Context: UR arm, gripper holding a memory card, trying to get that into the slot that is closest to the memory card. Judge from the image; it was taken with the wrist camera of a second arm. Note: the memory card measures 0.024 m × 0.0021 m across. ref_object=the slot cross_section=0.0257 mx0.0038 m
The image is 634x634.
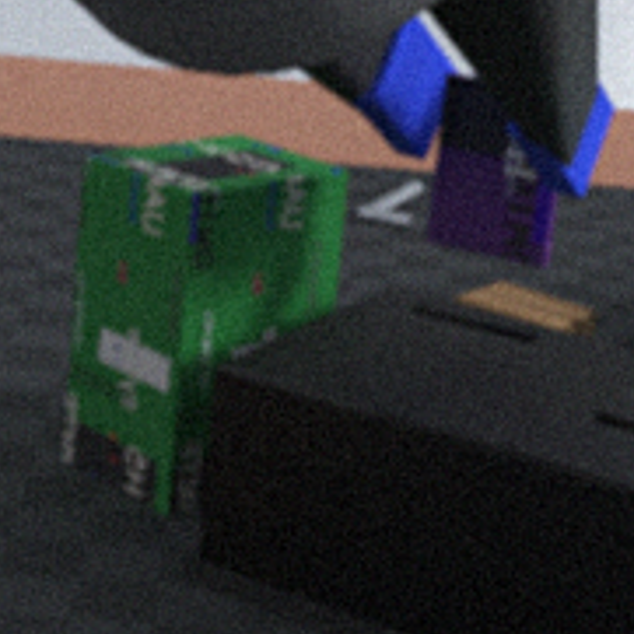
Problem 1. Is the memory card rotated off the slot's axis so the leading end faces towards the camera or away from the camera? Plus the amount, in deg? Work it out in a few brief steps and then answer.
If it were straight, the memory card would be seen about 74° from end-on
It's seen about 77° from end-on
Its tail end leans 77 - 74 = 3° away from the camera, so its leading end points towards the camera
So: towards, 3°
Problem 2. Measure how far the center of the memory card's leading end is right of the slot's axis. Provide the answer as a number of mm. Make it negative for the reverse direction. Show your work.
Leading end at [486, 254], slot at [469, 322]
Gap along the axis ≈ 12.9 mm
Pushed straight in, it lands at [478, 321]
Its miss has a component of 8.7 px right
Scale that way ≈ 5.42 px/mm
Offset = 8.7 / 5.42 = 1.6 mm
So: 1.6
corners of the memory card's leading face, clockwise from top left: [425, 241], [430, 240], [548, 267], [543, 269]
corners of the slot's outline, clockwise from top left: [403, 307], [413, 303], [536, 336], [528, 341]
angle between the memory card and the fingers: 60°
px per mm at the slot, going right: 5.4
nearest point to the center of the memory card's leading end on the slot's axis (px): [477, 255]
